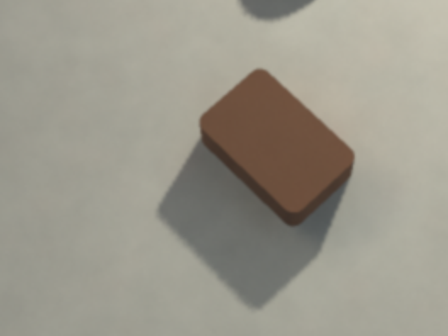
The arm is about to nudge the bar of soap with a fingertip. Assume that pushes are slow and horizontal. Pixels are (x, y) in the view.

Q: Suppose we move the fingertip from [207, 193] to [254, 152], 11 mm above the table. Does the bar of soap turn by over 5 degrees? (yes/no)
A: yes
